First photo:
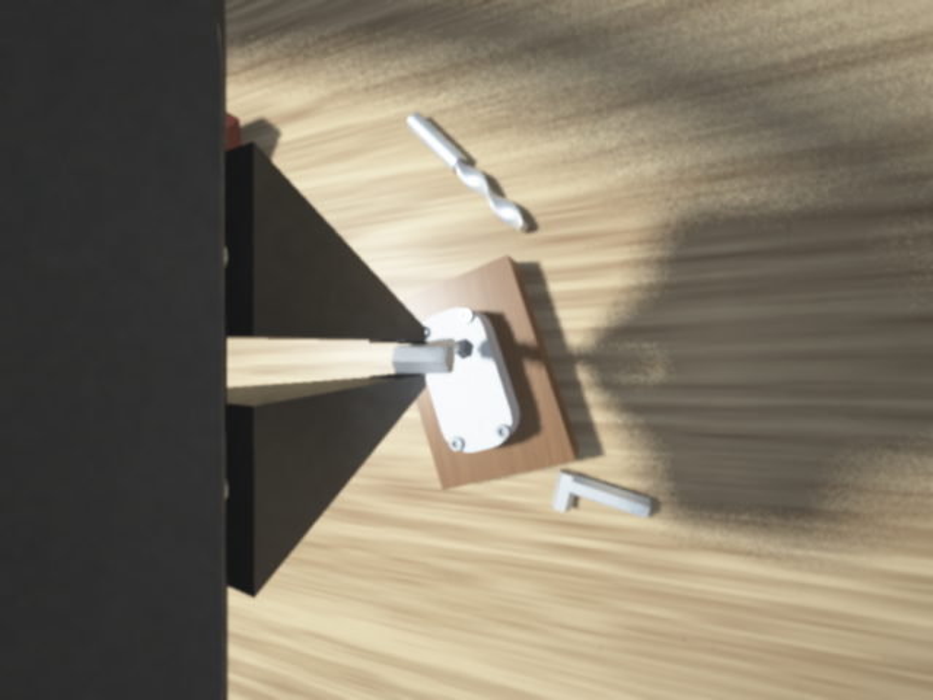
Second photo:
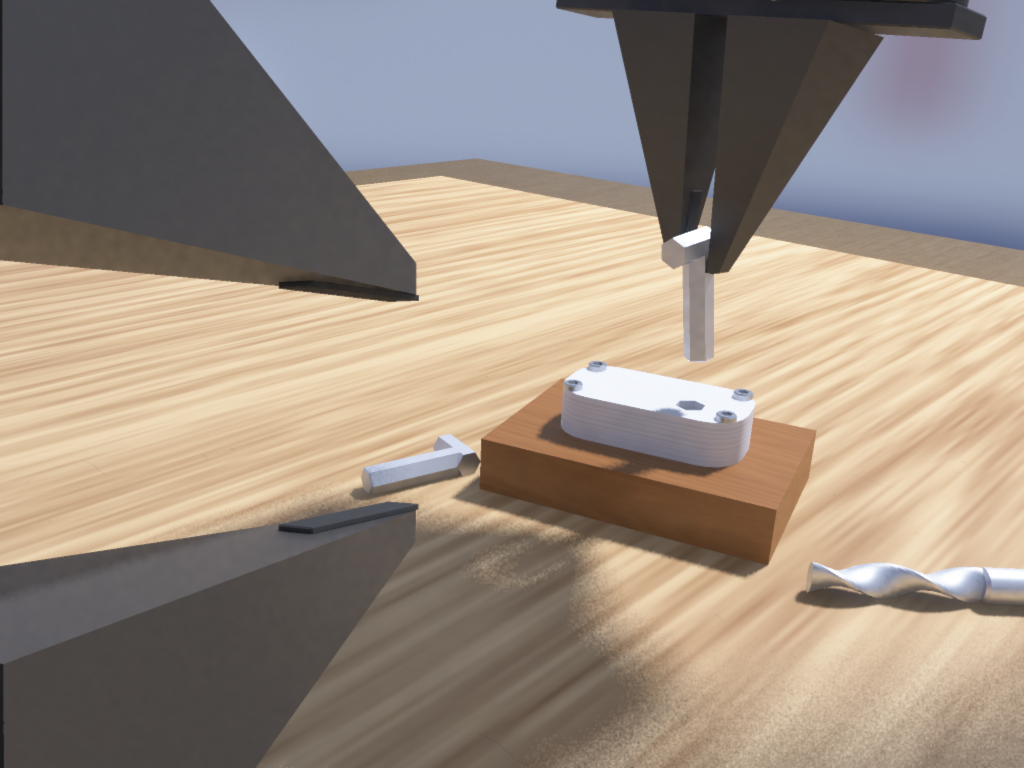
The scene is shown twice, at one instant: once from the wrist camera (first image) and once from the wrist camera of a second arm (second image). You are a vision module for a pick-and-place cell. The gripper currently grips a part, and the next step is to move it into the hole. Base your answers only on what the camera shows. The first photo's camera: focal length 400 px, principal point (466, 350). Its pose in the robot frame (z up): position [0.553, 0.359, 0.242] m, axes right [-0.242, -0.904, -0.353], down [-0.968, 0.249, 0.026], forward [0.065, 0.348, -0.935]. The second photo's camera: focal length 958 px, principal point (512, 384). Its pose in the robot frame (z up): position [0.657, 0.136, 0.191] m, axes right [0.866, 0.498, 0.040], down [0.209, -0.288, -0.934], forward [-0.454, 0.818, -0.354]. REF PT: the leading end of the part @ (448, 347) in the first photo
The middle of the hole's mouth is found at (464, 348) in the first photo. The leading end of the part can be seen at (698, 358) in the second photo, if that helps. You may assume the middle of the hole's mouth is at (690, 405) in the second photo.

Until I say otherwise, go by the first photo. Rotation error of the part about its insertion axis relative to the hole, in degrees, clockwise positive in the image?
+19
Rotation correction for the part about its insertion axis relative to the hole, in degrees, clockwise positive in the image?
-19
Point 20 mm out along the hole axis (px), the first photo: (446, 349)
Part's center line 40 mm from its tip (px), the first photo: (408, 360)
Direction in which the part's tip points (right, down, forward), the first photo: [0.27, -0.11, 0.96]
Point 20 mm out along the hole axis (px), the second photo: (696, 347)
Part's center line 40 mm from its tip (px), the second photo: (697, 236)
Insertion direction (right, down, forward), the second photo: [-0.04, 0.93, 0.35]
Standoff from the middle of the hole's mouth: 16.6 mm
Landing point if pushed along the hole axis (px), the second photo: (693, 405)
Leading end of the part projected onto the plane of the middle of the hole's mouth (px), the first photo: (463, 346)
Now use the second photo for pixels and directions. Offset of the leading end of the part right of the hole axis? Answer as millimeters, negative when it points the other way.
+0.9
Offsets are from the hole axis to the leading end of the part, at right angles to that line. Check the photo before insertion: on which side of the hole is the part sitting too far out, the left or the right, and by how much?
The right, 0.9 mm
